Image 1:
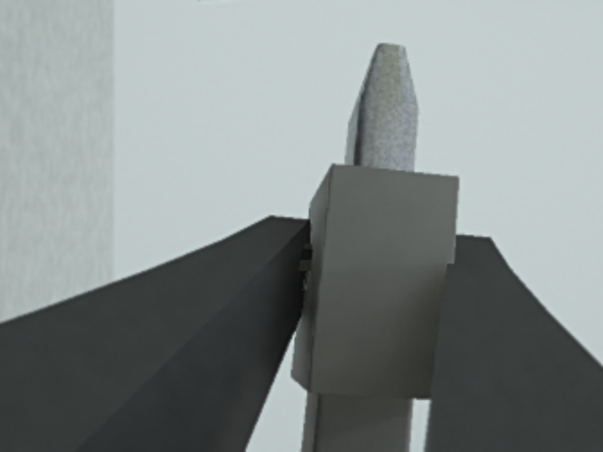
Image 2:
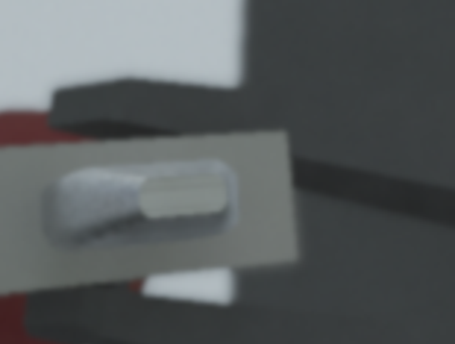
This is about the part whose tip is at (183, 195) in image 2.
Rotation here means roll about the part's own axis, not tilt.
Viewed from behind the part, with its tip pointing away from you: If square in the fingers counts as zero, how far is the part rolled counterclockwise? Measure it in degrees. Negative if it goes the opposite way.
-11
